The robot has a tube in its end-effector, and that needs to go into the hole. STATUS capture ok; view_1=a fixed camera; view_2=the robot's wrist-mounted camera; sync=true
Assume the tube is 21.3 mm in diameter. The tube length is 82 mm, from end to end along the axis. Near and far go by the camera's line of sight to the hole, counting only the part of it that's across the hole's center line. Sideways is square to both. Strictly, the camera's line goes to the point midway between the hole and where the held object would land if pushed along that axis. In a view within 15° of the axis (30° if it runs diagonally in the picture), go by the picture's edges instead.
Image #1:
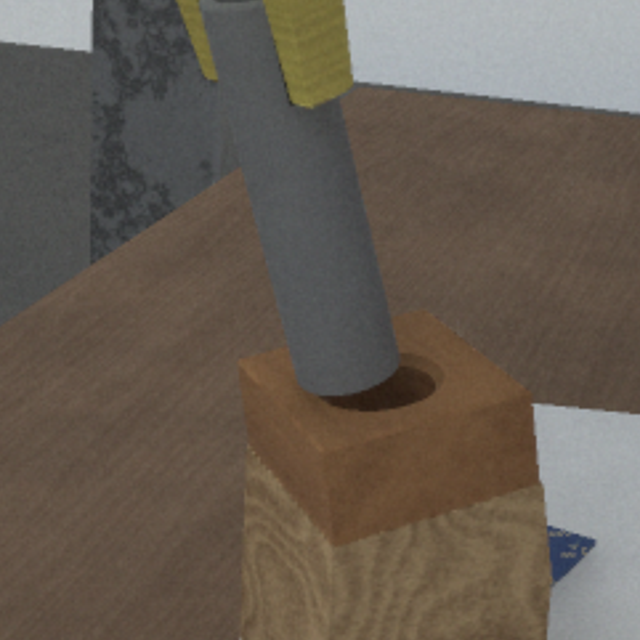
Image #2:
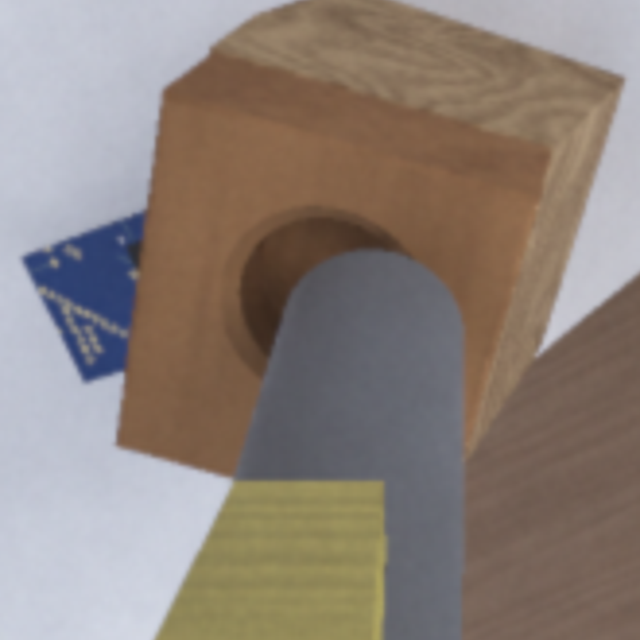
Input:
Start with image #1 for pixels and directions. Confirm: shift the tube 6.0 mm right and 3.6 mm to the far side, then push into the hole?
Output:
No. Swing the tube's back end 5.8 degrees right and 3.7 degrees to the far side, pivoting on its leading end. Then make that move, and guide it straight in.
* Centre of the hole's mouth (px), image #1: [379, 381]
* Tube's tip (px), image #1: [348, 367]
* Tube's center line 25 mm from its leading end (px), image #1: [321, 258]
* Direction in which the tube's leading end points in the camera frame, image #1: [0.24, 0.89, 0.38]
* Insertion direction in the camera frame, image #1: [0.14, 0.93, 0.33]
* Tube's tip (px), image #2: [372, 335]
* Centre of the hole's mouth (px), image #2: [324, 310]
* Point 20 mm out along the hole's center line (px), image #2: [285, 382]
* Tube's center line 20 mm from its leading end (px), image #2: [361, 414]
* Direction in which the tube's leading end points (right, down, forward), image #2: [0.00, -0.50, 0.87]
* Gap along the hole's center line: 5.6 mm
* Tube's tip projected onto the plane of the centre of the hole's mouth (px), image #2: [381, 317]
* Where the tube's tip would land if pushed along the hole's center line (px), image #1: [351, 392]
